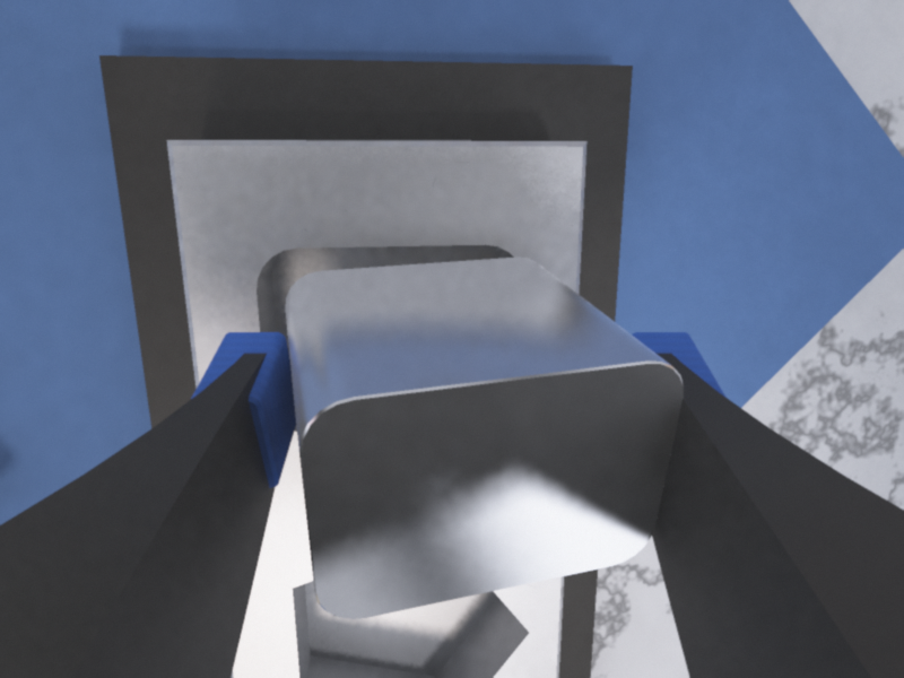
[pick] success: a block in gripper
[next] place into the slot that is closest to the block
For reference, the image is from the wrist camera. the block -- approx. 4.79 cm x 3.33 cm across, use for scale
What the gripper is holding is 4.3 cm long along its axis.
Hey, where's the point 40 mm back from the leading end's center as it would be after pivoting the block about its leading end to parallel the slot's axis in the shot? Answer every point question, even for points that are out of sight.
[451, 433]
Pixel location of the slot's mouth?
[395, 341]
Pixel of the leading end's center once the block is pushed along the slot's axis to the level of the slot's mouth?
[419, 339]
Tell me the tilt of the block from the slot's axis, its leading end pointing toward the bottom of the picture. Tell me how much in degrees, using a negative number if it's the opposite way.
-11
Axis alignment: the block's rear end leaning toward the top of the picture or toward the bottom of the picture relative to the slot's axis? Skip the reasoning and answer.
down
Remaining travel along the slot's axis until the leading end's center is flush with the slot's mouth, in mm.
Unclear when looking along the axis: about 2 to 14 mm. A side view would help.
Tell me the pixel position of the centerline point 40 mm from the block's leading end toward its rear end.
[494, 481]
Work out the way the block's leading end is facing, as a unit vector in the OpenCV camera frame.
[-0.27, -0.43, 0.87]
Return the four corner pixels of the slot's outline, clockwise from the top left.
[252, 248], [526, 244], [520, 422], [269, 435]
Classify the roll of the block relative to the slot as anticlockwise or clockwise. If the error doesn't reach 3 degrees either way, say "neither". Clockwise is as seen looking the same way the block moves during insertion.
neither
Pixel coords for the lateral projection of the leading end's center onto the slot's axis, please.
[397, 350]
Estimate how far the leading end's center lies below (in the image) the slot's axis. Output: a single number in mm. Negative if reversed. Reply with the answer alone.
0
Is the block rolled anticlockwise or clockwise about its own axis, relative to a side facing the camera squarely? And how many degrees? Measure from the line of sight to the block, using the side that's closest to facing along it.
clockwise, 25 degrees
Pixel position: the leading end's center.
[422, 349]
